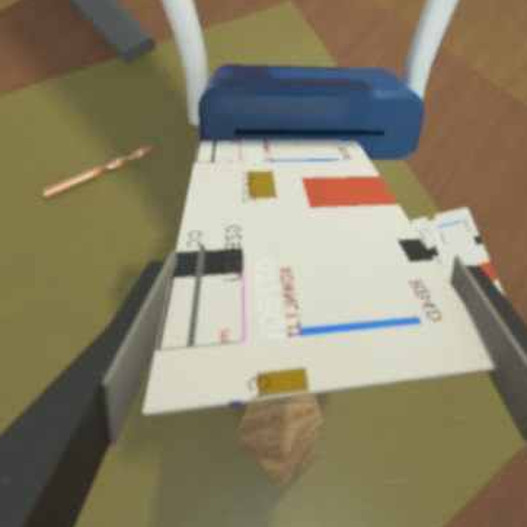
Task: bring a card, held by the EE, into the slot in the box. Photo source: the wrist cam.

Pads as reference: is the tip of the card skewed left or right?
Left

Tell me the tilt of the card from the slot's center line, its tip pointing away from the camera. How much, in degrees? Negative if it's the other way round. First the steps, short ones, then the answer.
If it were straight, the card would be seen about 25° from end-on
It's seen about 26° from end-on
Its back end leans 26 - 25 = 1° farther from the camera, so its tip points closer to the camera
Answer: -1

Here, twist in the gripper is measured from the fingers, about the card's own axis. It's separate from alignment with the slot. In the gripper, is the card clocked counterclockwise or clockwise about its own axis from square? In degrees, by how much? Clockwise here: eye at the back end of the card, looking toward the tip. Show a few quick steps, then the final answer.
Across its tip, its midline runs from [203, 141] to [352, 141]
Square in the fingers, that would run from [203, 143] to [352, 139]
So it's rolled about 2° clockwise
Answer: Clockwise, 2°

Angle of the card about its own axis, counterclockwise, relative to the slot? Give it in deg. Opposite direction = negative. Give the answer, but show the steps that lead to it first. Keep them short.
Across its tip, its midline runs from [203, 141] to [352, 141]
Matched to the slot, that would run from [203, 143] to [352, 139]
So it's rolled about 2° clockwise
Answer: -2

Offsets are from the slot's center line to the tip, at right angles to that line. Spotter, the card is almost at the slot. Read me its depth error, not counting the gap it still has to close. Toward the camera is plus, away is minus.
+2.3 mm

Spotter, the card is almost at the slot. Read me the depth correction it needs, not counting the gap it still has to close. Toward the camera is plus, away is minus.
-2.3 mm

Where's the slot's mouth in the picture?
[311, 132]

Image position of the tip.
[280, 141]

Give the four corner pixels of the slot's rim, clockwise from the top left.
[234, 128], [385, 130], [384, 136], [234, 135]

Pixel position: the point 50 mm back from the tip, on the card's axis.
[302, 233]

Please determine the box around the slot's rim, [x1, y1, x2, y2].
[234, 128, 385, 136]

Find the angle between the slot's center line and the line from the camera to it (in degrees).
24°

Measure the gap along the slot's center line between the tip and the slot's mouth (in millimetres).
8.7 mm

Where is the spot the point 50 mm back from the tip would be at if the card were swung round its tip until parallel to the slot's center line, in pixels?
[285, 233]

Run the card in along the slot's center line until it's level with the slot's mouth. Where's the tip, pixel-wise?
[280, 131]

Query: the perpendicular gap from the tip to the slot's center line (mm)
11.5 mm
